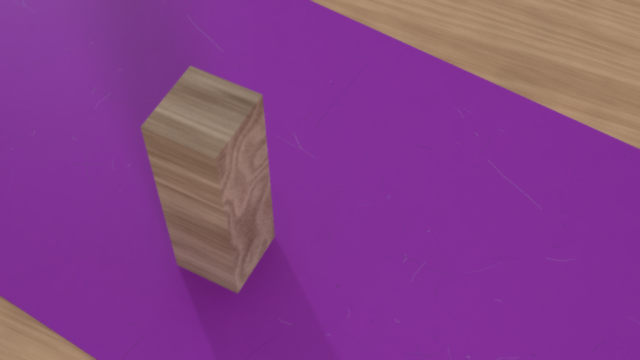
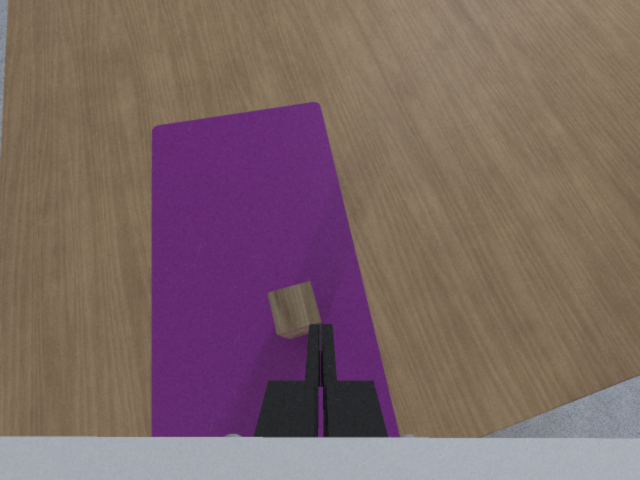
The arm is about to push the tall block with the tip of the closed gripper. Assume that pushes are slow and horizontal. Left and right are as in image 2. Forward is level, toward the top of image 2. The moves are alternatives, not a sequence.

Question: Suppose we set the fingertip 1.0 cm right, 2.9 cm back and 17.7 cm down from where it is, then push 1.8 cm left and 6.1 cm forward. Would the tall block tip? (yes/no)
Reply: no

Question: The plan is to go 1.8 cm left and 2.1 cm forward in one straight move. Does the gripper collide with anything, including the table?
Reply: No.

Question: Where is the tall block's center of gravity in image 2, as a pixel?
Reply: [298, 314]

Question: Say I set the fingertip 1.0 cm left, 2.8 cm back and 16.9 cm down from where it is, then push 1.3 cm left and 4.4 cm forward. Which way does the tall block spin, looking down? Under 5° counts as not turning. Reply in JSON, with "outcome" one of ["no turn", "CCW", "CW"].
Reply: {"outcome": "CW"}

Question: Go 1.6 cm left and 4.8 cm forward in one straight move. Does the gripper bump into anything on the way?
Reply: No.

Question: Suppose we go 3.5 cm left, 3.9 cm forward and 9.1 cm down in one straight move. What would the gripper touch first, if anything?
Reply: The tall block

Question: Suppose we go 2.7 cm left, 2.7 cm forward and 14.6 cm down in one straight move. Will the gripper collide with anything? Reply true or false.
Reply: true

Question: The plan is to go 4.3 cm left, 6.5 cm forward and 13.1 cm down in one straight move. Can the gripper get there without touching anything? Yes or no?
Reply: No
